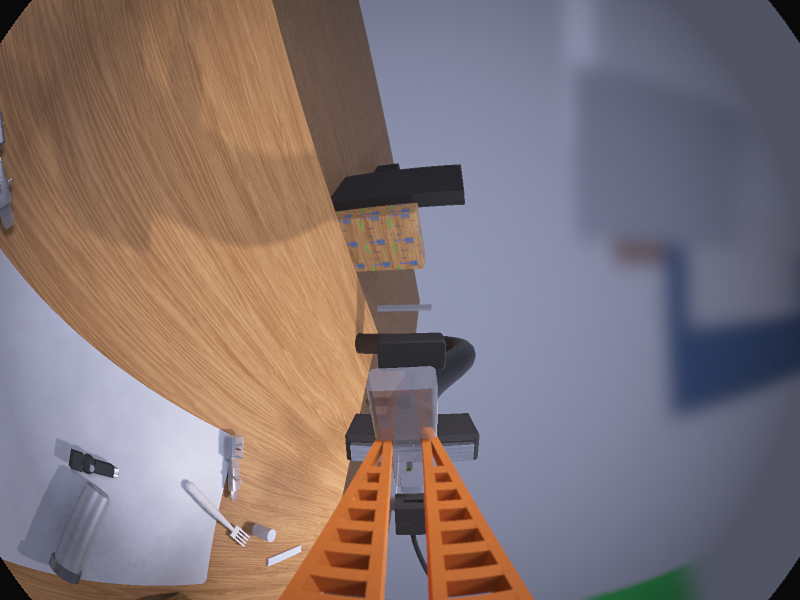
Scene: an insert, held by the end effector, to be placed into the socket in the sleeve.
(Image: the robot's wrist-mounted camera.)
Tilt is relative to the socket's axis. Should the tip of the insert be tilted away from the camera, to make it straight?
No
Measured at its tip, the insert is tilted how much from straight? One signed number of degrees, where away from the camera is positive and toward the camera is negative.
+10°
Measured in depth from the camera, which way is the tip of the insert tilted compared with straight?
Away from the camera
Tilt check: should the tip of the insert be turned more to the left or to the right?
left
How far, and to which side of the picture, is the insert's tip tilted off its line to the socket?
3° to the right
